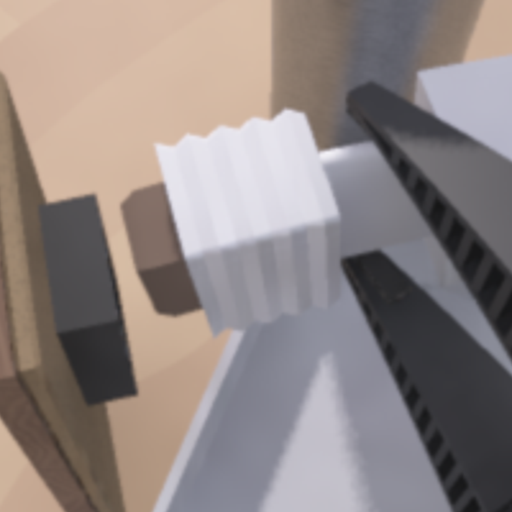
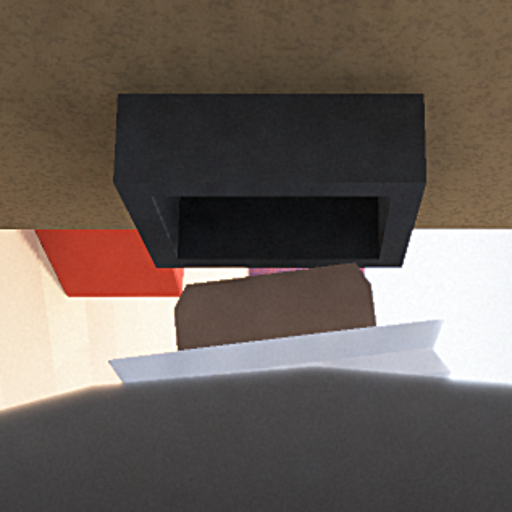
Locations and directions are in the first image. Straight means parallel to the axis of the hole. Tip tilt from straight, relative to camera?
4° away from the camera.

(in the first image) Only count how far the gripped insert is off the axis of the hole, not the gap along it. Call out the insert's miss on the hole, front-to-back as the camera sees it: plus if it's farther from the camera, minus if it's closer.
+3.5 mm

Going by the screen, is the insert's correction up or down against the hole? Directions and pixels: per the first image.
The correction is down on the screen.

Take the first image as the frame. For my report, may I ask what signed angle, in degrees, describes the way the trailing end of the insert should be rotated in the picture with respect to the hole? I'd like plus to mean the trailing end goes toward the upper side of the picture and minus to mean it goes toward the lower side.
-5°

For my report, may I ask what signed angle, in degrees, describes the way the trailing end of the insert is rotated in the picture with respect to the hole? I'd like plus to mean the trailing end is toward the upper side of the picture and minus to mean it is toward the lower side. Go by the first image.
+5°

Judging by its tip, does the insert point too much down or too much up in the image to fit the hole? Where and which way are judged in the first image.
down
